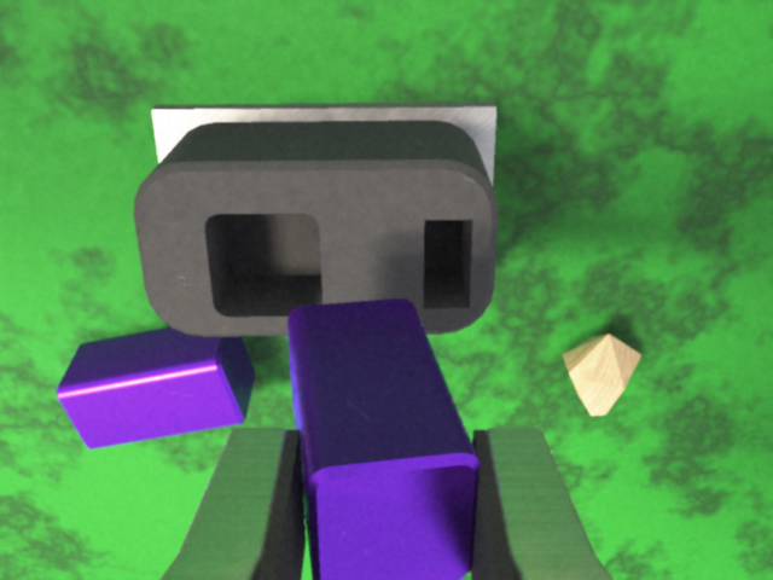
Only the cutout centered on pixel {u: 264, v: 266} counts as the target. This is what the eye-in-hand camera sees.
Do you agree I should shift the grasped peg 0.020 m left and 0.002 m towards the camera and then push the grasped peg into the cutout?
Not yet. Tilt the grasped peg's back end 10 degrees left, pivoting on its tip. Then make that move, and push it straight in.
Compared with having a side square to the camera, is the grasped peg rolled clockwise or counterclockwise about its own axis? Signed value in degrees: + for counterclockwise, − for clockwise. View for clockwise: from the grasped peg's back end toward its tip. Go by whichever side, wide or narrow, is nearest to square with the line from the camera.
-11
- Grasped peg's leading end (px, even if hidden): [352, 354]
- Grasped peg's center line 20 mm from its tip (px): [368, 418]
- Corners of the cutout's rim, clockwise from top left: [202, 214], [318, 213], [323, 316], [214, 317]
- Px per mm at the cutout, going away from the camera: 4.3
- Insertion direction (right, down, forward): [0.00, -0.43, 0.90]
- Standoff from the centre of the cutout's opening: 0.025 m
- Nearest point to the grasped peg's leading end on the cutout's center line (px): [245, 322]
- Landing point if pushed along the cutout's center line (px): [357, 294]
